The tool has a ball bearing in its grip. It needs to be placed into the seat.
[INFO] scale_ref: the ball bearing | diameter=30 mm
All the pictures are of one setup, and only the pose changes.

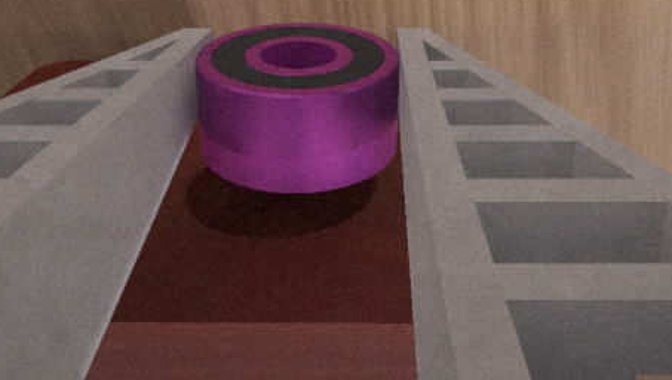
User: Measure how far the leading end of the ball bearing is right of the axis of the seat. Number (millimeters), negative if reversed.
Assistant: 3.4
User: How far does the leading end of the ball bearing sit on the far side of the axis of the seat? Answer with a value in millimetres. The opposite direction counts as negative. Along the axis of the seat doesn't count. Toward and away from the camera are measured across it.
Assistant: -4.8

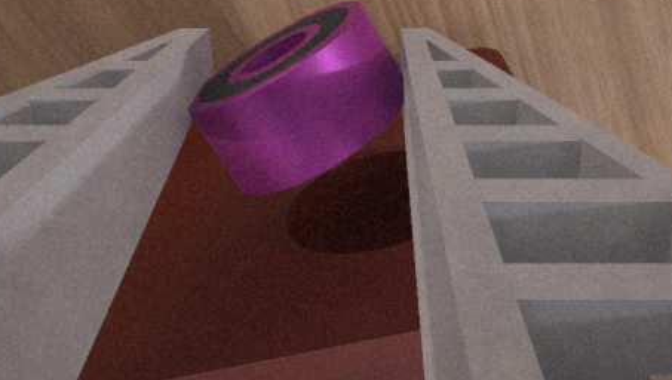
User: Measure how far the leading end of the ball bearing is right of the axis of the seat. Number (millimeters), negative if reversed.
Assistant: -5.6
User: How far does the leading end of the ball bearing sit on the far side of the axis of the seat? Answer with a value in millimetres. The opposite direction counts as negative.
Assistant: -0.8
